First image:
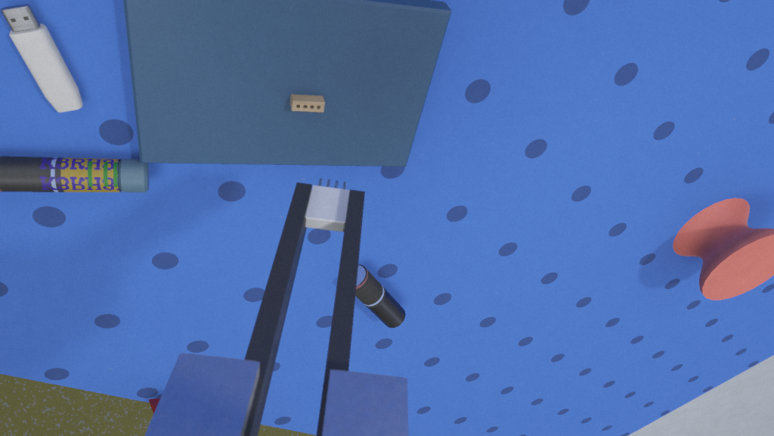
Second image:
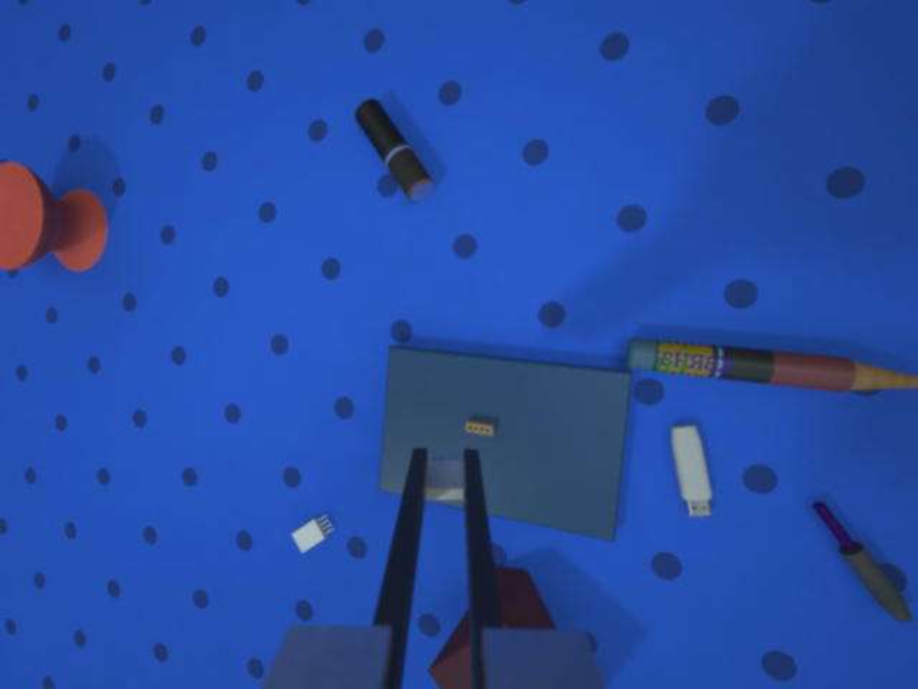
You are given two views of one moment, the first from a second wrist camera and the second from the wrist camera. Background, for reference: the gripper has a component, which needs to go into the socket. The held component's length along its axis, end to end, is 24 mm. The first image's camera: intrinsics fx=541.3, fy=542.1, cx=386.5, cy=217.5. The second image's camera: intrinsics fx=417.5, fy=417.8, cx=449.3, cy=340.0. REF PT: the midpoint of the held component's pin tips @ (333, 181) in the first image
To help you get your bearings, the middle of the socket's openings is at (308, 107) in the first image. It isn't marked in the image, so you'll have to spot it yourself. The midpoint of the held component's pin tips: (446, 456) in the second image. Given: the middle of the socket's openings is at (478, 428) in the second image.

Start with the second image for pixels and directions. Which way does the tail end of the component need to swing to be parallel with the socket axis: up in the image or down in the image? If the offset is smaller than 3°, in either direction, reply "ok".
up
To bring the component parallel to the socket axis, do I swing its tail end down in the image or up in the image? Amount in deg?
up, 8°
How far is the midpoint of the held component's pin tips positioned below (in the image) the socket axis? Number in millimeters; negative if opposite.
0
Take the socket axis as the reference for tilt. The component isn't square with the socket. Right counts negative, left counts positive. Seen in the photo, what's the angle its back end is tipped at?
-16°
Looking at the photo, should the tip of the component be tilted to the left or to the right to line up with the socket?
To the right.
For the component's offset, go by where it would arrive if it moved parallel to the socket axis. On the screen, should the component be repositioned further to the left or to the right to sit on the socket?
It should be repositioned further to the right.
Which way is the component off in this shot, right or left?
It's off to the left.
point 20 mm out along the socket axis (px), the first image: (317, 138)
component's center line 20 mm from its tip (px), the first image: (326, 217)
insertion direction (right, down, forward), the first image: [-0.25, -0.68, 0.69]
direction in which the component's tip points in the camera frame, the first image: [0.01, -0.57, 0.82]
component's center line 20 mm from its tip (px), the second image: (444, 487)
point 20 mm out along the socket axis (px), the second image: (466, 440)
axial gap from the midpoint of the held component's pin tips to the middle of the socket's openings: 43 mm
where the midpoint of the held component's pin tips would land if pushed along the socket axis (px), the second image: (476, 428)
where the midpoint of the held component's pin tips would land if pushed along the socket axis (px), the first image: (311, 107)
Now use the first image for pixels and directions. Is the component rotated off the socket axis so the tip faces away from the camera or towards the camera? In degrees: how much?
away, 13°
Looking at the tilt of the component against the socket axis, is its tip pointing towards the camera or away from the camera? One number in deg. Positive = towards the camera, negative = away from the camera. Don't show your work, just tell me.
-13
